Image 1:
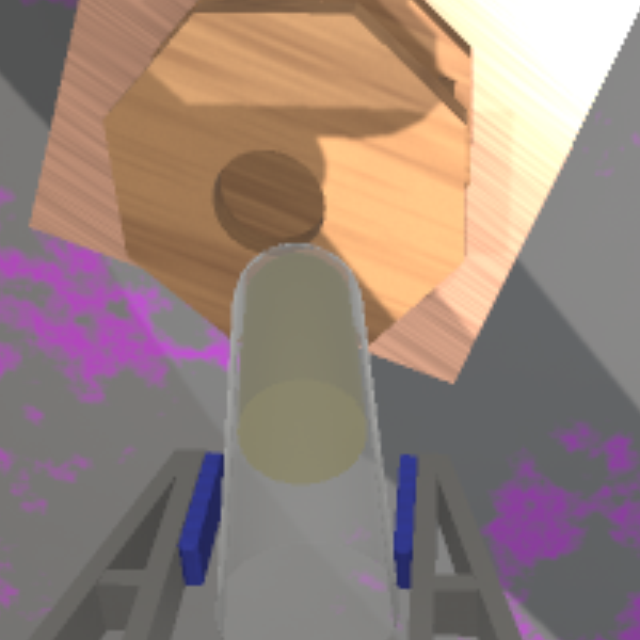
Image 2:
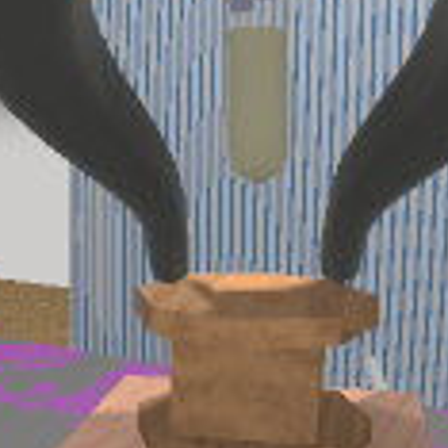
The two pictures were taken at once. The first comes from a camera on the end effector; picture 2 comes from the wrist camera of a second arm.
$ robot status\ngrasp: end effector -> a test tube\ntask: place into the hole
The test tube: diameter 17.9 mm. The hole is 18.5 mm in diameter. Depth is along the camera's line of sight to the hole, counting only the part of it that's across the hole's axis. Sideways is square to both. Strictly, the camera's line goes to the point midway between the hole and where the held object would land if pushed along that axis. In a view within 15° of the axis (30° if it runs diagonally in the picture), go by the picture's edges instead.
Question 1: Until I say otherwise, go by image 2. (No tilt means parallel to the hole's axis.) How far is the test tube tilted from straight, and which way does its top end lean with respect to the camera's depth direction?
9 degrees, top end away from the camera
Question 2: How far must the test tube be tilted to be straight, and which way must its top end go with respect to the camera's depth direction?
9 degrees, top end toward the camera
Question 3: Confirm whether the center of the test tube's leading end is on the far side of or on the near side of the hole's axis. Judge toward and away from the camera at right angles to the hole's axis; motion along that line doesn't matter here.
far side
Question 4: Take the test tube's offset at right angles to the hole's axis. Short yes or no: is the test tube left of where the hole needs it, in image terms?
Yes
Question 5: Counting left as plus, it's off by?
3.3 mm
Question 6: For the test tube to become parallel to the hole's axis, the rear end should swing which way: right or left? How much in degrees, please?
2° right
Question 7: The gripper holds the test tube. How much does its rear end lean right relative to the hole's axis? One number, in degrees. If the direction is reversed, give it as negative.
-2
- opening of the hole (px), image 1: (269, 204)
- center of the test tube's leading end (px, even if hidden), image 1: (297, 278)
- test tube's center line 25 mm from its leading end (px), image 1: (300, 370)
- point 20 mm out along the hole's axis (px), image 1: (247, 260)
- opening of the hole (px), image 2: (268, 295)
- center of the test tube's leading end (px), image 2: (258, 184)
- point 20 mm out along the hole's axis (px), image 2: (270, 214)
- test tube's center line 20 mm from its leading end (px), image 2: (257, 105)
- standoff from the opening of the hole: 26.9 mm
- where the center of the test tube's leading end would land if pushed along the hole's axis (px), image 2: (255, 289)
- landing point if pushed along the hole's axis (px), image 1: (321, 200)
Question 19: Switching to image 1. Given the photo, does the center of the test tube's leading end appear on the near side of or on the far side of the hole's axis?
near side
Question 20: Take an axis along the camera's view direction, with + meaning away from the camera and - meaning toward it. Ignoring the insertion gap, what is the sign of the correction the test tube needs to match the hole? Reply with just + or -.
+
